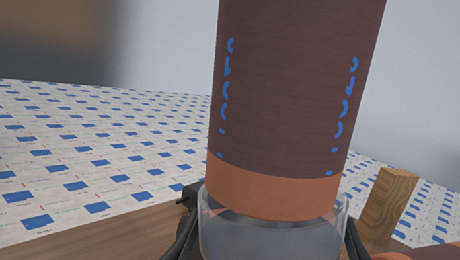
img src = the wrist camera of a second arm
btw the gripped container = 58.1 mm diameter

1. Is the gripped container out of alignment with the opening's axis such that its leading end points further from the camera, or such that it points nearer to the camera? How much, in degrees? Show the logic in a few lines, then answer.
If it were straight, the gripped container would be seen about 67° from end-on
It's seen about 65° from end-on
Its tail end leans 67 - 65 = 2° nearer to the camera, so its leading end points further from the camera
Answer: further, 2 deg
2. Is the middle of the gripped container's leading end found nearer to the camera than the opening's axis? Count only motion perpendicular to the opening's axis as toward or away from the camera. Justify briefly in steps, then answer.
Leading end at (269, 189), opening at (273, 192)
Gap along the axis ≈ 3.1 mm
Pushed straight in, it lands at (269, 196)
Its miss has a component of 4.4 px nearer to the camera
Scale that way ≈ 0.89 px/mm
Offset = 4.4 / 0.89 = 4.9 mm
Answer: yes
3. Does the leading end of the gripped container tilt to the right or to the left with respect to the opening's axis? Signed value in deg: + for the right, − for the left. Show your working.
Leading end at (269, 189)
50 mm back along its center line: (288, 75)
If it were straight, that would be at (275, 74)
The difference has a component of 13.5 px to the right
At about 2.53 px/mm, that's 13.5 / 2.53 = 5.3 mm
Its tail end leans asin(5.3 / 50) = 6° that way, so its leading end points to the left
Answer: -6
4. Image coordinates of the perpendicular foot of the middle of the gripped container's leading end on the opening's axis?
(273, 185)
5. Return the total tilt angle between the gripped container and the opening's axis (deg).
6 deg
